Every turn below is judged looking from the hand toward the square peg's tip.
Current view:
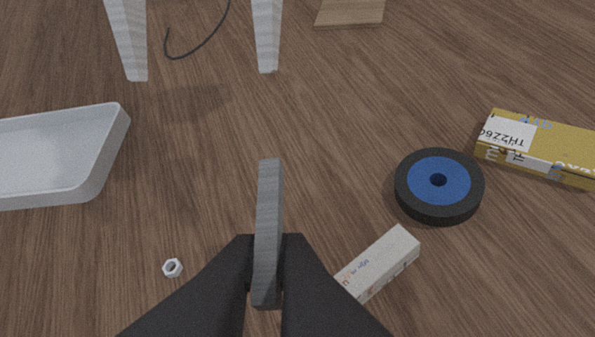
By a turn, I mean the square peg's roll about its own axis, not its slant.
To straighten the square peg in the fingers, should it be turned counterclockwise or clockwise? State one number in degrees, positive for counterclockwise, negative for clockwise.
-11

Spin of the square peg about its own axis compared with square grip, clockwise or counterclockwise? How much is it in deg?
counterclockwise, 11°
